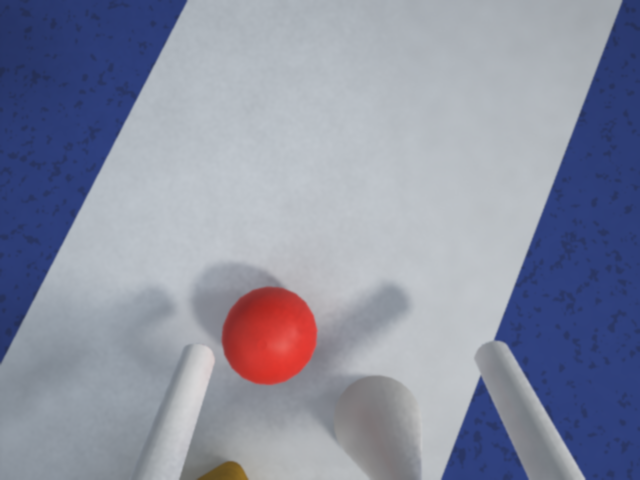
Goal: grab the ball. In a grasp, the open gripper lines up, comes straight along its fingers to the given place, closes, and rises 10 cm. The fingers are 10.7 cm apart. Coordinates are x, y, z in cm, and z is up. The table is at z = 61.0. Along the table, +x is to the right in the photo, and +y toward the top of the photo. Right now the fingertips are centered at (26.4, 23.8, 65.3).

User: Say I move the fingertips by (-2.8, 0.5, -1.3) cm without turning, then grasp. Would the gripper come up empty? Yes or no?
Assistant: No

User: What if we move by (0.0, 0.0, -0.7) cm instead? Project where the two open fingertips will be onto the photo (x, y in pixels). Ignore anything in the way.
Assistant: (219, 348) and (466, 346)

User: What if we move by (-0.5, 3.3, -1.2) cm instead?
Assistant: (213, 272) and (447, 270)

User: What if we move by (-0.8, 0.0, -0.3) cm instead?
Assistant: (198, 351) and (452, 349)
